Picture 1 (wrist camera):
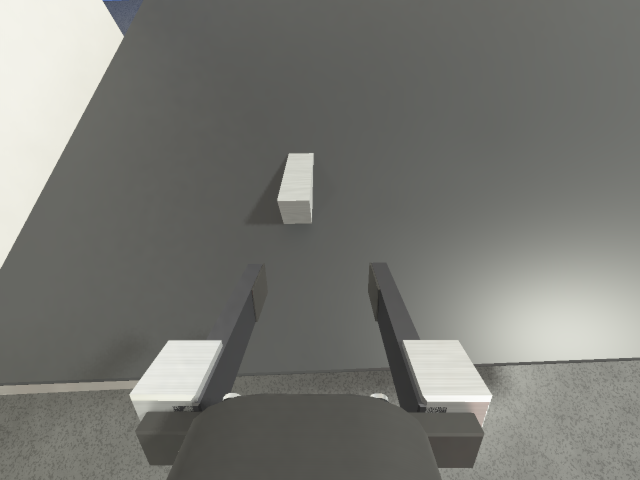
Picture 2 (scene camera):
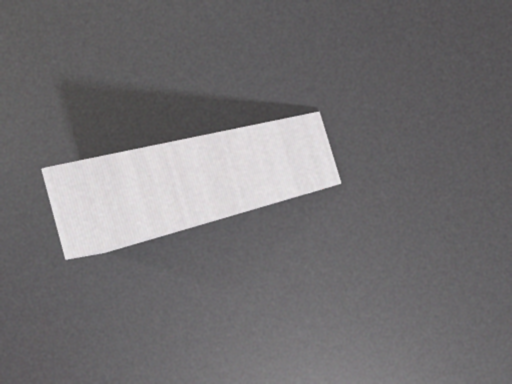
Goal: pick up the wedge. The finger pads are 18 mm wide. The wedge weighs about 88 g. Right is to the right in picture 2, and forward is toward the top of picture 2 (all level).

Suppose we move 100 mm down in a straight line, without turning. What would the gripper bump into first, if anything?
Nothing
